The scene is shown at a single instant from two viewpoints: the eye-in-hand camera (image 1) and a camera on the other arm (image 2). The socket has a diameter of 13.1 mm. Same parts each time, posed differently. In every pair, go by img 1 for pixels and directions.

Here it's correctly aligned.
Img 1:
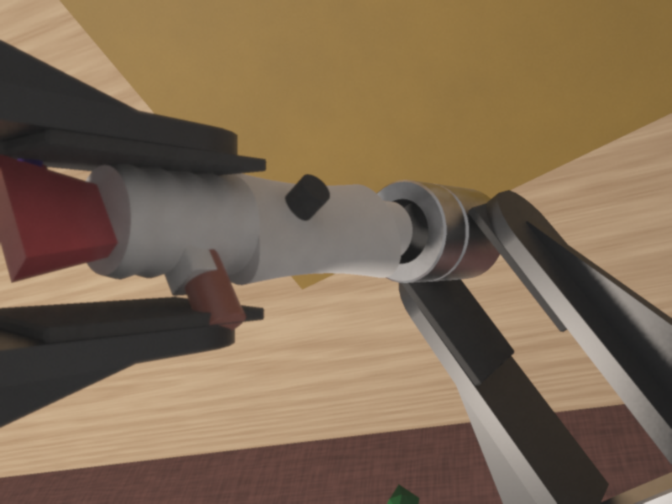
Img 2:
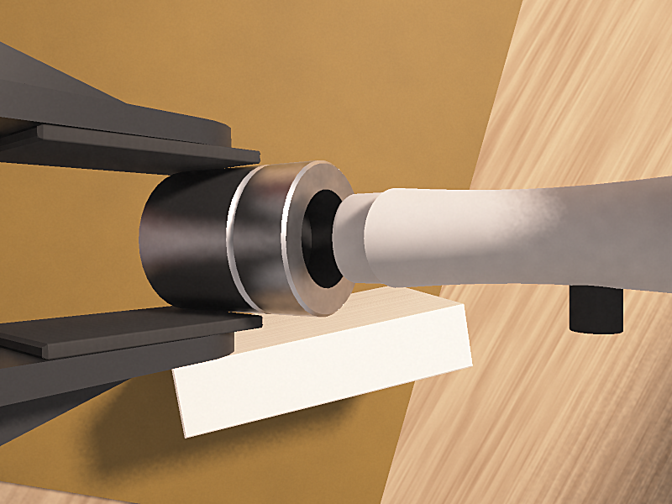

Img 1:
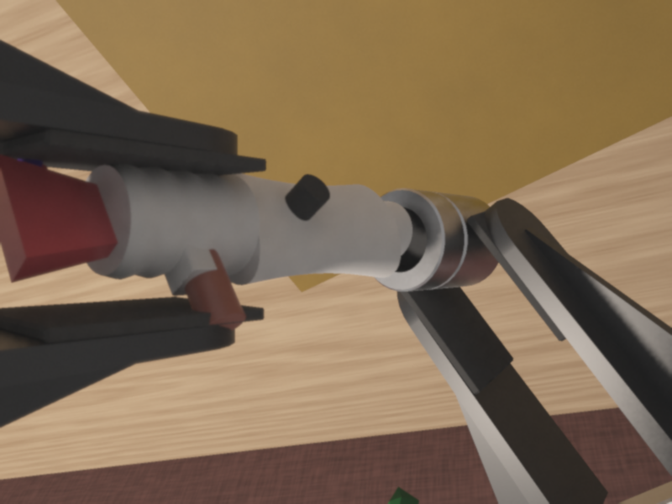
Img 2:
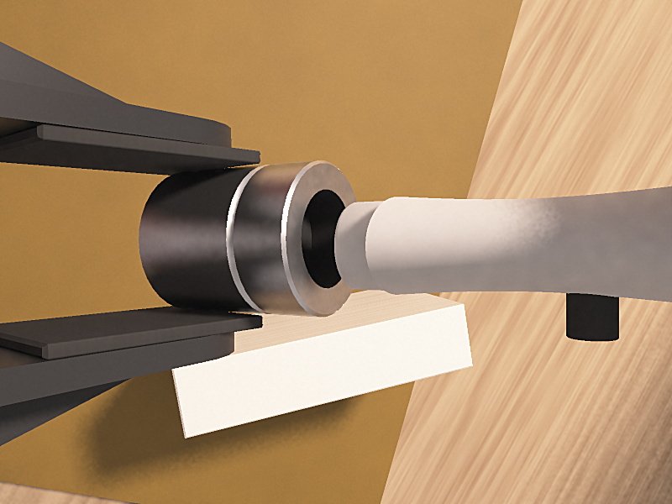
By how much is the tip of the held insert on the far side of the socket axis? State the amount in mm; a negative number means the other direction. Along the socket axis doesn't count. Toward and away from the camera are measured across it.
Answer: 0.1
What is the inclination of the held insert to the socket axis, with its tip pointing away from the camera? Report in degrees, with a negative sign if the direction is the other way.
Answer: 0.0
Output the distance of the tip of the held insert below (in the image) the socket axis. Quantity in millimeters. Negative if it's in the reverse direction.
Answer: -1.7
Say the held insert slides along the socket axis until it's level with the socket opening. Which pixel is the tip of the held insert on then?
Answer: (399, 231)
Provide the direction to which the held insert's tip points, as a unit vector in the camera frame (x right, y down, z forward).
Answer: [0.67, 0.00, 0.74]

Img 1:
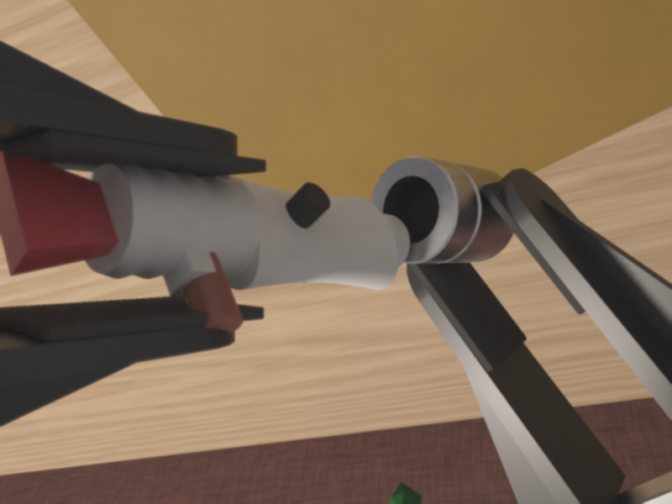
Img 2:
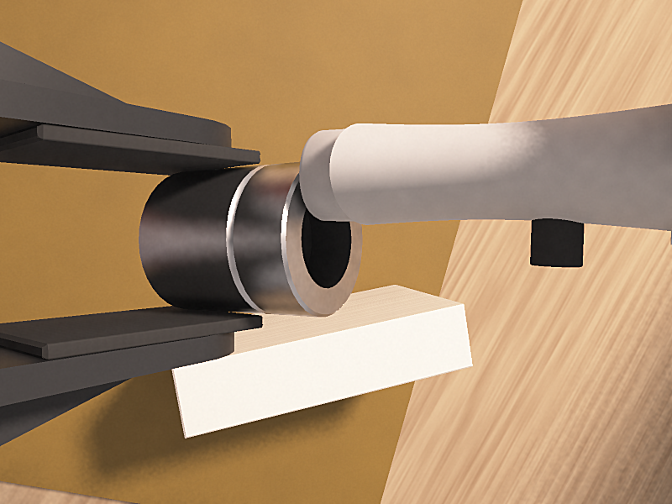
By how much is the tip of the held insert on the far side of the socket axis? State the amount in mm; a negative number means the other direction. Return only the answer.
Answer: 4.9
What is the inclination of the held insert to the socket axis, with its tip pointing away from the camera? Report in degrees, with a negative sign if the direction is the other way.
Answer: 0.7
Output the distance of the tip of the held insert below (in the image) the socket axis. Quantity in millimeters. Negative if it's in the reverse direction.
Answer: 6.8
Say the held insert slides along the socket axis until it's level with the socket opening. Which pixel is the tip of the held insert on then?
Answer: (388, 244)
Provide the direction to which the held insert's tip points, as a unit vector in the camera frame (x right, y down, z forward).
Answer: [0.66, 0.04, 0.75]

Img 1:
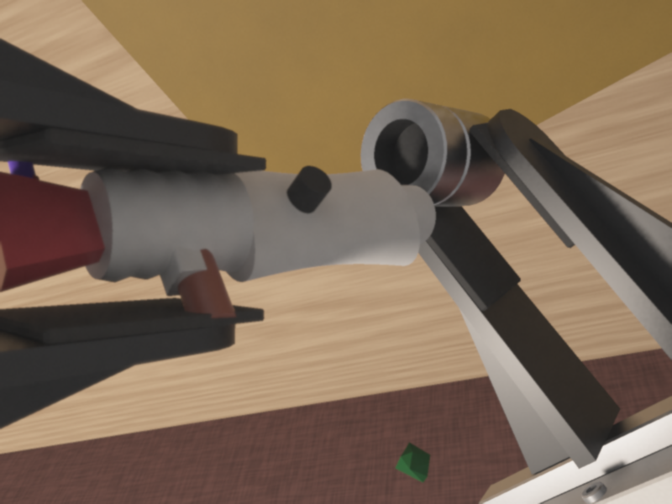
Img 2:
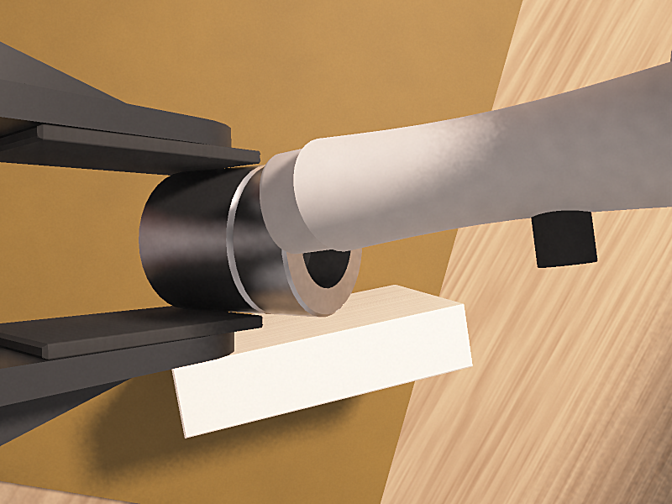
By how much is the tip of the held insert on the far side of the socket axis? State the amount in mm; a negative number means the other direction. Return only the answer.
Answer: -5.1
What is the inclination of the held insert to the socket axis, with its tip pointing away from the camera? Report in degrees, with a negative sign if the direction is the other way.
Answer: -8.2
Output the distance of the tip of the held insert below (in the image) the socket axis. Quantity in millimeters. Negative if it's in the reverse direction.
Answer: 11.8
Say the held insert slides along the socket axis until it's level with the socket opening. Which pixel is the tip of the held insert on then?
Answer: (418, 215)
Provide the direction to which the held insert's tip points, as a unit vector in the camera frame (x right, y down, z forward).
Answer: [0.77, -0.06, 0.63]

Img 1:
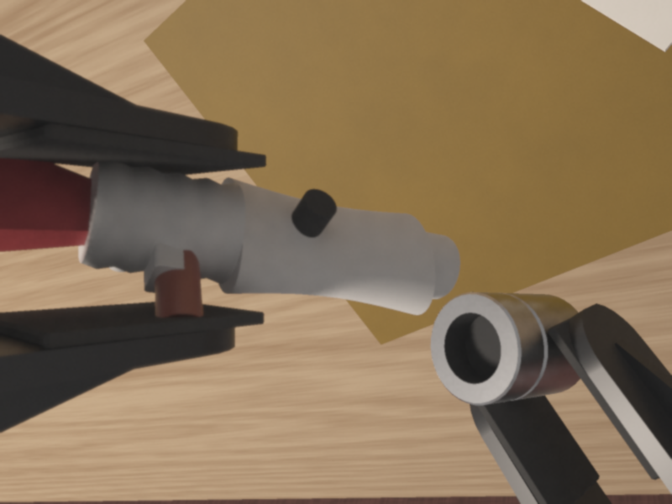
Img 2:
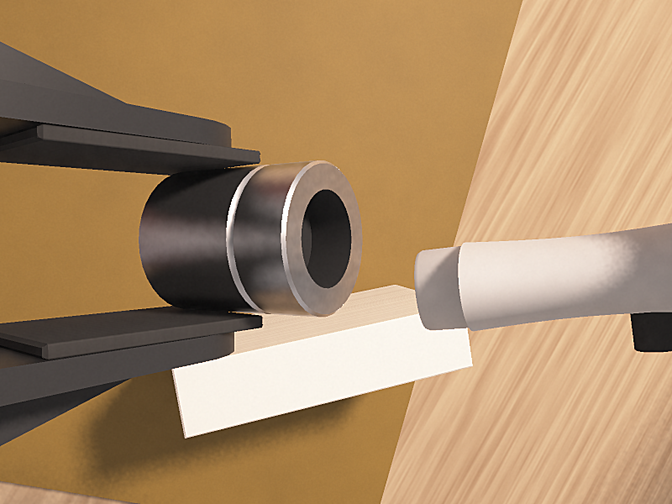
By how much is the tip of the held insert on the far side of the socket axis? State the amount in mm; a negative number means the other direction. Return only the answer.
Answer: 0.0
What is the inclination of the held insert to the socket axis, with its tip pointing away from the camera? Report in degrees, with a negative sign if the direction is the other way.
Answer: -10.6
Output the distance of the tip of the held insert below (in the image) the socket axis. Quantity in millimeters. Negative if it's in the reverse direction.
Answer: -14.6
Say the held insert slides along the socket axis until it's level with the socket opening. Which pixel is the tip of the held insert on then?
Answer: (469, 269)
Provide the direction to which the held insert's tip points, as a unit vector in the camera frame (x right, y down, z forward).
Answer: [0.87, 0.14, 0.47]
